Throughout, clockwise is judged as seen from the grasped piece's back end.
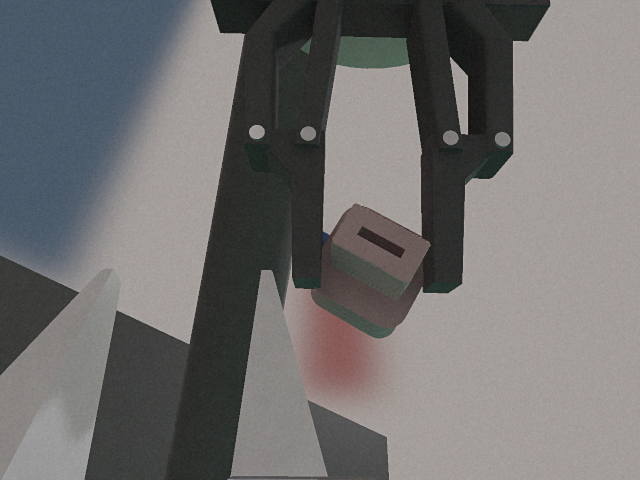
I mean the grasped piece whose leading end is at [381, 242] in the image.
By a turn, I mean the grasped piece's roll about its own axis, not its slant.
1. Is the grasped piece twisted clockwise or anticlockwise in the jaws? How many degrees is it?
28 degrees anticlockwise
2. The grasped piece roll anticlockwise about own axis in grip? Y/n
yes
